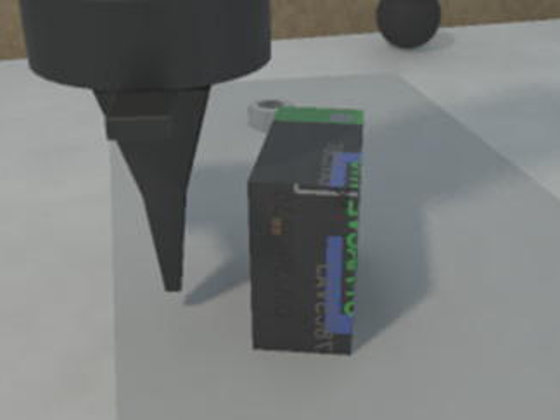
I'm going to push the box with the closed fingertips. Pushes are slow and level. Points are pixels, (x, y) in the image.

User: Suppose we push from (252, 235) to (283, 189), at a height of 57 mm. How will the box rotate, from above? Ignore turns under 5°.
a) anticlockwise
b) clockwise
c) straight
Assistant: c
